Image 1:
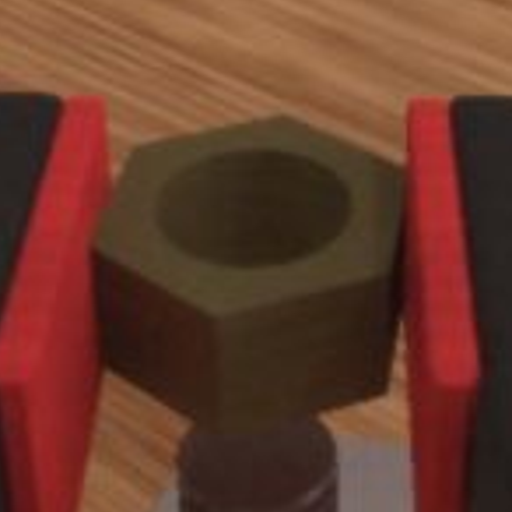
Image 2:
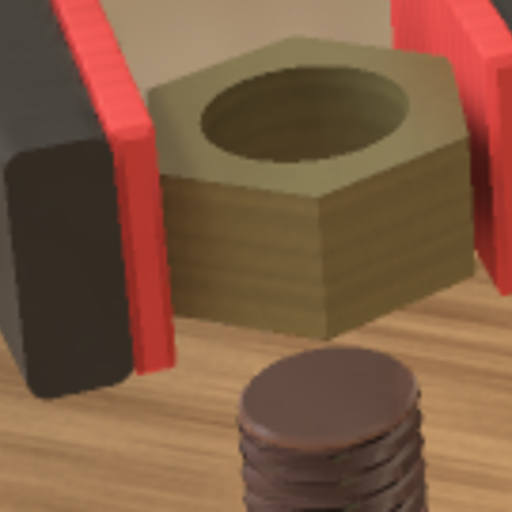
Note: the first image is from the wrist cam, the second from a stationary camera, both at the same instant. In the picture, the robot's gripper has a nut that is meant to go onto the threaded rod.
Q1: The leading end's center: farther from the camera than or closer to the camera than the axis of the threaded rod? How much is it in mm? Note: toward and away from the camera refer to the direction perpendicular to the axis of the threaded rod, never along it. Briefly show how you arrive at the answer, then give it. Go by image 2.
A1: Image 2: leading end at (315, 255), threaded rod at (328, 391)
Image 1: leading end at (258, 327), threaded rod at (256, 451)
Let g be the gap along the axis, d the offset away from image 2's camera, and s the offset to the right in image 2
s ≈ -0.1 mm
In image 2 it looks 7.1 mm out along the axis: 0.85 g + 0.52 d = 7.1
In image 1 it looks 6.7 mm out along the axis: 0.71 g - 0.68 d + 0.18 s = 6.7
Solving: g = 8.8 mm, d = -0.7 mm
Answer: Closer, 0.7 mm

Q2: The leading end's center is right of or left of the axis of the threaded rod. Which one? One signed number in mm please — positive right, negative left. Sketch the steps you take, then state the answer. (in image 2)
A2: Leading end at (315, 255), threaded rod at (328, 391)
Gap along the axis ≈ 8.8 mm
Pushed straight on, it lands at (326, 398)
Its miss has a component of 2.4 px left
Scale that way ≈ 18.96 px/mm
Offset = 2.4 / 18.96 = 0.1 mm
Answer: -0.1

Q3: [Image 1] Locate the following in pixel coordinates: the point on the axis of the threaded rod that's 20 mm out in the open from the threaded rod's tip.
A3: (247, 170)

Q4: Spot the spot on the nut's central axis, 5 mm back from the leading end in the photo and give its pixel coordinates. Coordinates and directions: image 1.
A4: (255, 257)

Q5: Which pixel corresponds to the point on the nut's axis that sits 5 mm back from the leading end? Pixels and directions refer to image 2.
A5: (309, 172)

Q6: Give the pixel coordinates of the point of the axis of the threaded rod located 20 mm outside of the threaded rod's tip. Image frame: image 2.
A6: (302, 60)

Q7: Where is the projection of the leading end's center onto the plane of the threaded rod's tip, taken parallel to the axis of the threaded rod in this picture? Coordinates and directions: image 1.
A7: (261, 443)

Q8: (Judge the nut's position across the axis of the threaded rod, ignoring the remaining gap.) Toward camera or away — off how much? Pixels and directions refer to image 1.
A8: 0.6 mm away from the camera.

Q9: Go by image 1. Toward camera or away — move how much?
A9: 0.6 mm toward the camera.
